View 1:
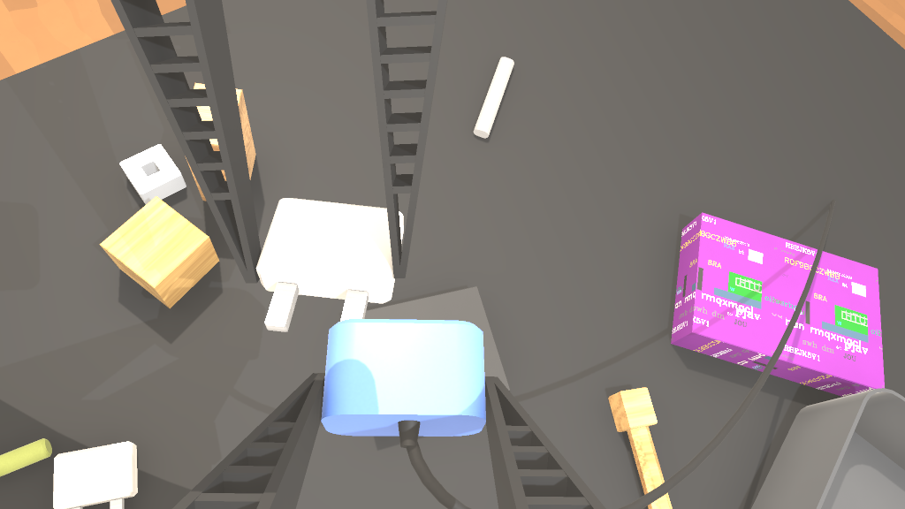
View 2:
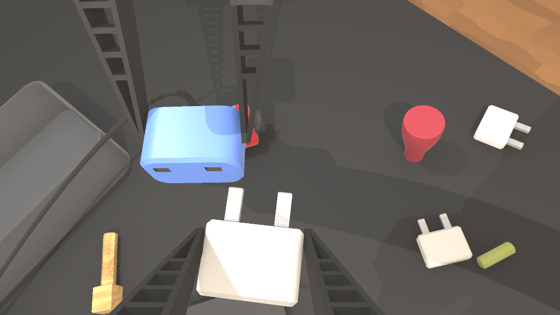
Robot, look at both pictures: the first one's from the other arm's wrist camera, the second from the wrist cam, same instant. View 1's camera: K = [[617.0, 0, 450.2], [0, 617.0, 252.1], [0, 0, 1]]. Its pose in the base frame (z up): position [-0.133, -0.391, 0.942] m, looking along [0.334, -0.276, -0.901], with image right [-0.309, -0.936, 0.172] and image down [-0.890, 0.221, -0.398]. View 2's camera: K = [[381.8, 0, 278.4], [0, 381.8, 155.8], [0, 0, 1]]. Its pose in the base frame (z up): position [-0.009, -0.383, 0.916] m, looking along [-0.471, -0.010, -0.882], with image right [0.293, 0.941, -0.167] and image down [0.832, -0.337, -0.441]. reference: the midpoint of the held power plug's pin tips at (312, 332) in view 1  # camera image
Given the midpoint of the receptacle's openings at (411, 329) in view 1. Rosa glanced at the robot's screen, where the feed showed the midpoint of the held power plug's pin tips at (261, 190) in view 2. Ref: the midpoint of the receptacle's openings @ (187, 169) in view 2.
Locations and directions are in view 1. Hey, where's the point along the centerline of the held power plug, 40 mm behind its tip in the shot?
(339, 227)
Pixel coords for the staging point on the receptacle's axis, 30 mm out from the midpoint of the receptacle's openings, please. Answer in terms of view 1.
(413, 233)
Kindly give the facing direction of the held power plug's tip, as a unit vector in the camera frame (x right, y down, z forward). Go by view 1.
[-0.10, 0.81, -0.58]
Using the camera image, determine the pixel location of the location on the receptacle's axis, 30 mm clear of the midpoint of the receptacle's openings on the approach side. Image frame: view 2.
(179, 241)
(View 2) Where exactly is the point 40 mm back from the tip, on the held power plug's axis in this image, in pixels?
(249, 283)
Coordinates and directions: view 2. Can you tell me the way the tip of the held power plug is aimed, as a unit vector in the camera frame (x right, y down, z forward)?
[0.11, -0.96, 0.24]
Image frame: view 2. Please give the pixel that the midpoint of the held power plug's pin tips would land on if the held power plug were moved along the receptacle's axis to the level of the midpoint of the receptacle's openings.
(261, 181)
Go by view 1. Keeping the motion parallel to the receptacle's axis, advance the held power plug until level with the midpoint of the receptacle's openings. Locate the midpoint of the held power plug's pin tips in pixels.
(310, 346)
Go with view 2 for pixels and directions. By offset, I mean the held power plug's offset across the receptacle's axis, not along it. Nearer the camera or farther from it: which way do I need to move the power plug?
Nearer the camera.
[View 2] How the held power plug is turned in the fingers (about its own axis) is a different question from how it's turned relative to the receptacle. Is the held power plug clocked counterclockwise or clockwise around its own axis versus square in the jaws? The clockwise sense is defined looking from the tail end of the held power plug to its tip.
counterclockwise
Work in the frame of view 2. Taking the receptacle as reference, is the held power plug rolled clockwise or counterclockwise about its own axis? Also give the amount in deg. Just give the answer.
clockwise, 2°
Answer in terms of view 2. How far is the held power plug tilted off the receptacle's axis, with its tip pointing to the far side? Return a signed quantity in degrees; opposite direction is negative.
-10
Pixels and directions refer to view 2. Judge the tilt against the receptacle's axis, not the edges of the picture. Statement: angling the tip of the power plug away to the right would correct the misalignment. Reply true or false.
false
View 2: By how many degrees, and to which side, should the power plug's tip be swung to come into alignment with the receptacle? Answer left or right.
5 degrees, left
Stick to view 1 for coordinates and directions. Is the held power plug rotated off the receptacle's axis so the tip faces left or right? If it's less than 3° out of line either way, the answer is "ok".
left
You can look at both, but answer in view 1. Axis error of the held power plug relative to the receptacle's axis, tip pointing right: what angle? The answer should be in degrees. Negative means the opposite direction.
-7
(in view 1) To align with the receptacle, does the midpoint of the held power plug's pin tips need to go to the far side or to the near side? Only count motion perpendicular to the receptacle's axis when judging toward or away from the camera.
near side
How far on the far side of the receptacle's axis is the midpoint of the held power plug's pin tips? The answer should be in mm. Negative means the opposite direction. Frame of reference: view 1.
+18
